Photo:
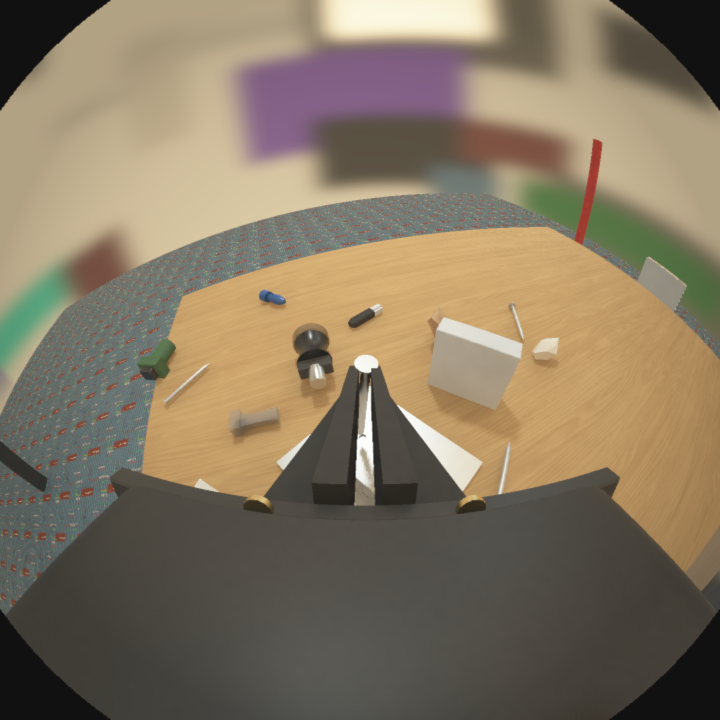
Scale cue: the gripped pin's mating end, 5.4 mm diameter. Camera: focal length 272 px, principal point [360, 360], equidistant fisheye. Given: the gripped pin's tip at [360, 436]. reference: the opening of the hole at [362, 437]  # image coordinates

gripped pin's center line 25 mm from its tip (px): [361, 418]
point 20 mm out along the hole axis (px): [361, 423]
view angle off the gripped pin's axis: 28°
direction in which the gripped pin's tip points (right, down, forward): [-0.04, 0.69, 0.72]
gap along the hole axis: 8.2 mm
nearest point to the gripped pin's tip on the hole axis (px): [362, 432]
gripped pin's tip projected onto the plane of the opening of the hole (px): [360, 441]
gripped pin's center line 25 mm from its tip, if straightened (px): [357, 417]
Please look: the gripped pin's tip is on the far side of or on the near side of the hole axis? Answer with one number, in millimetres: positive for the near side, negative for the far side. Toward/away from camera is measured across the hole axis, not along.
3.1
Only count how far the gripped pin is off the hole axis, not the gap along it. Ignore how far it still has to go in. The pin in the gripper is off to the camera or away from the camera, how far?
To the camera, 3.1 mm.
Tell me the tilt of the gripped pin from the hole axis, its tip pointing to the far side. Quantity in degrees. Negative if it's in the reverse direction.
2
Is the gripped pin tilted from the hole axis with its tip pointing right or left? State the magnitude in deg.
6° left
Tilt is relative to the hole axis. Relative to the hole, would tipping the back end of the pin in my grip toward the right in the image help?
No
